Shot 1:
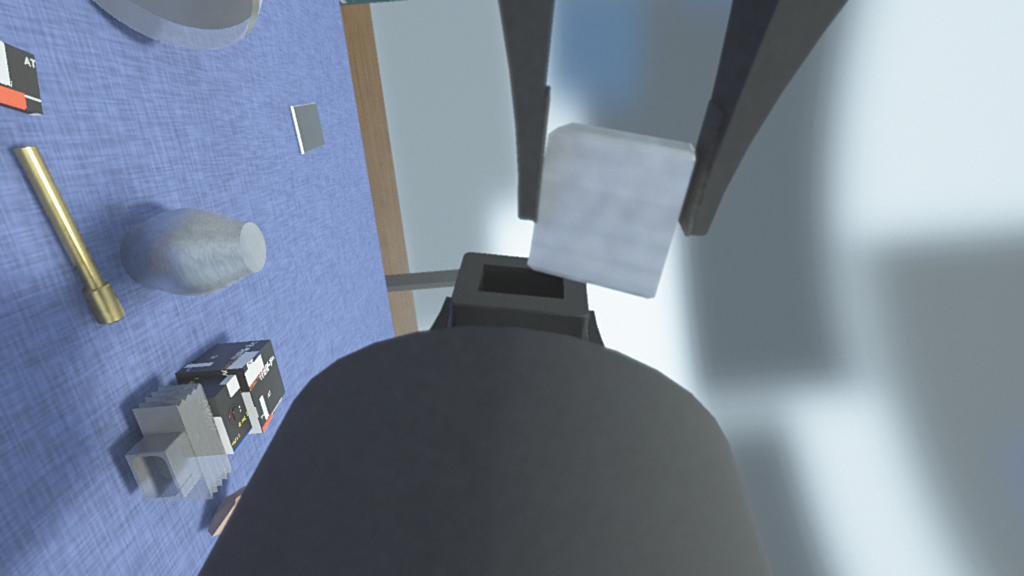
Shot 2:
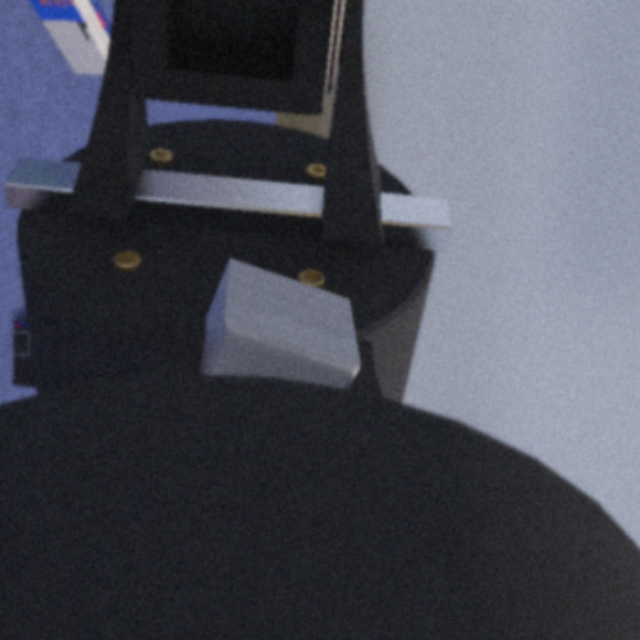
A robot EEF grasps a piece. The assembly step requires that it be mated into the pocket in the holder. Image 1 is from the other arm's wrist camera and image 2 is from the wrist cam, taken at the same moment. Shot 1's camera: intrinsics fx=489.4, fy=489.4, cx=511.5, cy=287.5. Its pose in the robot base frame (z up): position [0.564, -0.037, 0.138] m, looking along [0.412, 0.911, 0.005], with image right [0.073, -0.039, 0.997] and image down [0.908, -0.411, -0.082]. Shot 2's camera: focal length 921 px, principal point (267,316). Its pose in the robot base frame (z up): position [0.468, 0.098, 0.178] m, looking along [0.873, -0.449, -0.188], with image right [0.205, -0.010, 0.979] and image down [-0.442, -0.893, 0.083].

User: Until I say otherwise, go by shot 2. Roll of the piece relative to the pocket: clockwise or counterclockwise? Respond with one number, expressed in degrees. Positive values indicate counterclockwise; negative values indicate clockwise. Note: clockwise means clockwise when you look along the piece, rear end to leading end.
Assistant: -16
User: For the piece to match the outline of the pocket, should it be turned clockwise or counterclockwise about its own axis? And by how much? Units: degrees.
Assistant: counterclockwise, 16 degrees
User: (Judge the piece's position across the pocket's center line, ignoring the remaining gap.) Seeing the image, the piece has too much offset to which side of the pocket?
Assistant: The right
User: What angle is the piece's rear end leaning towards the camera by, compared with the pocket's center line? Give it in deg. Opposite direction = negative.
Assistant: 10
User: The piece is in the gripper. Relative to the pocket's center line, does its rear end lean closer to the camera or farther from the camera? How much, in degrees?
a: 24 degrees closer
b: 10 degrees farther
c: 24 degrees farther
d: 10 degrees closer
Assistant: d
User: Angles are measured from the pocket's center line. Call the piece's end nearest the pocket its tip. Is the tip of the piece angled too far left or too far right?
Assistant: Too far left
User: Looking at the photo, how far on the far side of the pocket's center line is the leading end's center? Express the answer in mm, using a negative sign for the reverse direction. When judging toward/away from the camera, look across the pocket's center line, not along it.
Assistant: 31.3
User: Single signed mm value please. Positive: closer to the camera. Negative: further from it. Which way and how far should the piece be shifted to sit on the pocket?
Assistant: 31.3
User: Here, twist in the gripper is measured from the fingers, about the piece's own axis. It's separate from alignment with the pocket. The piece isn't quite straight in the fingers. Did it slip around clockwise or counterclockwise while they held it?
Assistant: It slipped around clockwise, 16 degrees.
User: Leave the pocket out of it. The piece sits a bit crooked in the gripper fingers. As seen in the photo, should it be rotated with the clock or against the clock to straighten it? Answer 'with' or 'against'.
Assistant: against
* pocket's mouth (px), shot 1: (522,280)
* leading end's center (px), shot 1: (594,273)
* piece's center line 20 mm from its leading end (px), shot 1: (623,146)
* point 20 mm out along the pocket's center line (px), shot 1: (529,205)
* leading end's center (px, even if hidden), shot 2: (277,306)
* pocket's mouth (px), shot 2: (230,39)
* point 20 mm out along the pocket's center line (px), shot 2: (215,93)
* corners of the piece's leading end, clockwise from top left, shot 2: (233,262), (341,299), (318,348), (213,313)
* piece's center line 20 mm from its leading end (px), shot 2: (278,374)
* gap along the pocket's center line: 24.6 mm
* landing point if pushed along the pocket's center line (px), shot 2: (285,223)
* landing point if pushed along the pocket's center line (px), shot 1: (573,382)
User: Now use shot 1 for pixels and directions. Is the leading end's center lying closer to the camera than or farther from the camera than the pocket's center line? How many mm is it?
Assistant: closer, 31.6 mm
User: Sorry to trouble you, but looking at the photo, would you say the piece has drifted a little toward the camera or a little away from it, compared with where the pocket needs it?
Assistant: toward
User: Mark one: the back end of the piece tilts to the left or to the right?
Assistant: right
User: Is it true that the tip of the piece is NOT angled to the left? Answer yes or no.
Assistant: no
